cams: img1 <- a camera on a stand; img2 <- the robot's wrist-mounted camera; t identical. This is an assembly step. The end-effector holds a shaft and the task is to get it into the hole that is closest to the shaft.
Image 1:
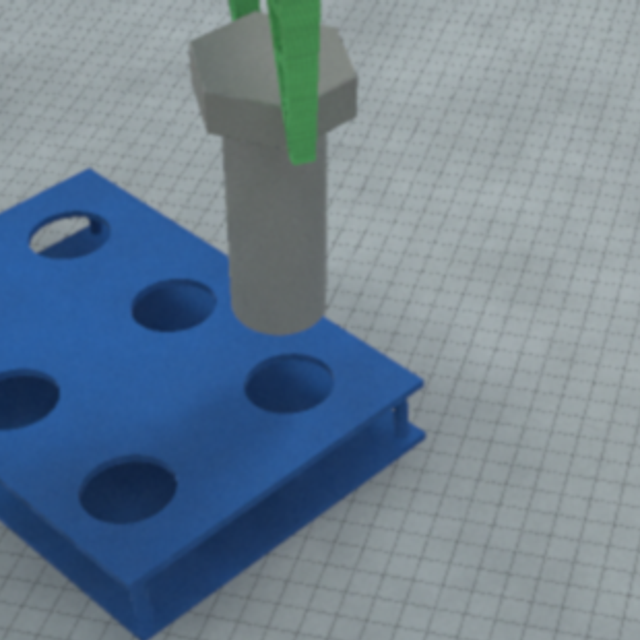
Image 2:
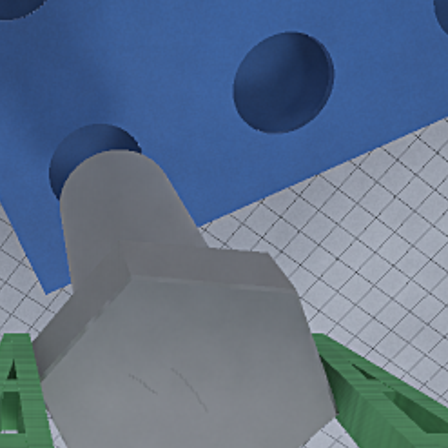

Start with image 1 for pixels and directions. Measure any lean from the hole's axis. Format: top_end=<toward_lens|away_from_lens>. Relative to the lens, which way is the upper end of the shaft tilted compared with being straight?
top_end=toward_lens
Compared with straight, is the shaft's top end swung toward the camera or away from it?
The top end is swung toward the camera.
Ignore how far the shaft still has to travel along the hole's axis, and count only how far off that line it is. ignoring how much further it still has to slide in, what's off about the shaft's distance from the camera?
it's too close
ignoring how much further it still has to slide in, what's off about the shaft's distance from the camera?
it's too close
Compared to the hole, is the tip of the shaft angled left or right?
Left.
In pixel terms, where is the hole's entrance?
(289, 383)
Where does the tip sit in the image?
(279, 307)
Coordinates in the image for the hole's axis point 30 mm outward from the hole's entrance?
(280, 308)
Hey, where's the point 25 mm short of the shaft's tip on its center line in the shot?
(277, 242)
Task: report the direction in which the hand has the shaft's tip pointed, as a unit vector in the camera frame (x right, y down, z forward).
[-0.08, 0.66, 0.75]
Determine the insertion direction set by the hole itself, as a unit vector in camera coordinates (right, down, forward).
[0.00, 0.69, 0.72]
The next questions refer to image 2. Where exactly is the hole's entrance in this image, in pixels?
(96, 171)
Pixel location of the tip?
(114, 200)
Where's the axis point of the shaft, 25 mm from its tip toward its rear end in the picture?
(128, 239)
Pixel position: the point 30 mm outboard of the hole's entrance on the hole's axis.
(117, 201)
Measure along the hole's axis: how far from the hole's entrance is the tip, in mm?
31.1 mm
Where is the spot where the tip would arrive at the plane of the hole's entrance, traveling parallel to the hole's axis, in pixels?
(93, 170)
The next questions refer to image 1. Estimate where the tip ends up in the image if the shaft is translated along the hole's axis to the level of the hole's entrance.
(288, 385)
